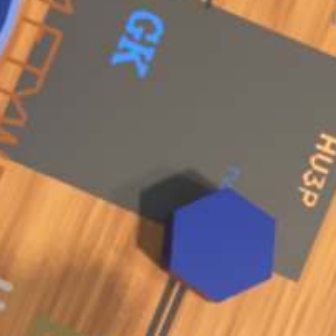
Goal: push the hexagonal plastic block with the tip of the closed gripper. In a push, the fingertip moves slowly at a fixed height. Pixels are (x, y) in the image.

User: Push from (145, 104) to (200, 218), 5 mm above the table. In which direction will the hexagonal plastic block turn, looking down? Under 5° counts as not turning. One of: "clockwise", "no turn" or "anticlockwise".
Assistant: no turn
